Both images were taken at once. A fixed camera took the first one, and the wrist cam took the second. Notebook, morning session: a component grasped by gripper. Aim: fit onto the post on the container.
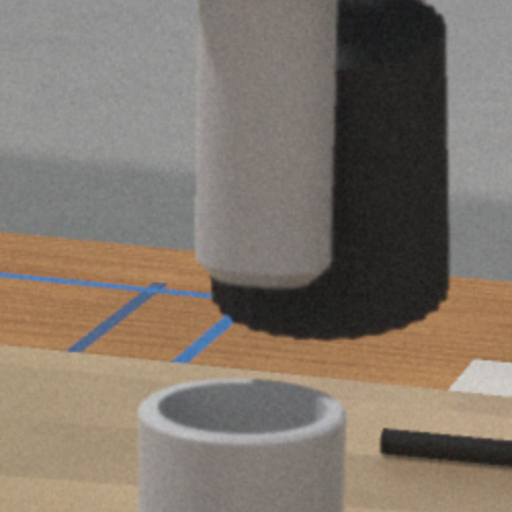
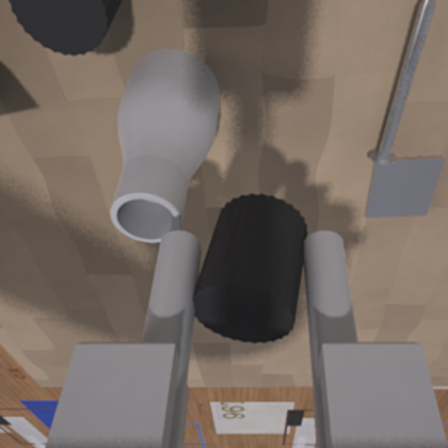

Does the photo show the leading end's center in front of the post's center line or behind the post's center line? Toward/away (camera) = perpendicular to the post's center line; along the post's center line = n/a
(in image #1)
behind
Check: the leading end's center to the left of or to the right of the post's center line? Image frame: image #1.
right
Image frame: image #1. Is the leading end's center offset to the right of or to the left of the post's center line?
right
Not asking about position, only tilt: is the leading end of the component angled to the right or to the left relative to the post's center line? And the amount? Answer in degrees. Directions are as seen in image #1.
right, 3 degrees
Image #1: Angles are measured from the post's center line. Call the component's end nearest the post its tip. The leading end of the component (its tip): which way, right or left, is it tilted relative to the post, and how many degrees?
Right, 3°
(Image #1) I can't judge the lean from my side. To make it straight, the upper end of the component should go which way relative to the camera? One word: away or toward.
away
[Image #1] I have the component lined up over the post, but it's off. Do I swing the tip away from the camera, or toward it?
Toward the camera.
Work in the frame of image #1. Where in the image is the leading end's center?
(330, 289)
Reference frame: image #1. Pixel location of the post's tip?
(242, 407)
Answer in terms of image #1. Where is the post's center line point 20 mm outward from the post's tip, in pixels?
(245, 221)
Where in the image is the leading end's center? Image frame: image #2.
(262, 227)
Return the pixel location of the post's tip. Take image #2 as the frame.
(146, 220)
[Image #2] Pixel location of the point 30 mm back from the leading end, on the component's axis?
(243, 310)
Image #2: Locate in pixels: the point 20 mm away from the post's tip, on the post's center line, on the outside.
(134, 272)
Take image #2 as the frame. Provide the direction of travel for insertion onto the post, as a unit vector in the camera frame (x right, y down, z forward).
[0.00, -0.77, 0.64]
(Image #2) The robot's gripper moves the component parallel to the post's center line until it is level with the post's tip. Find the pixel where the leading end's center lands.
(262, 219)
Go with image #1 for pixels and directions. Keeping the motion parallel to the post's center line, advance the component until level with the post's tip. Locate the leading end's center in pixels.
(329, 318)
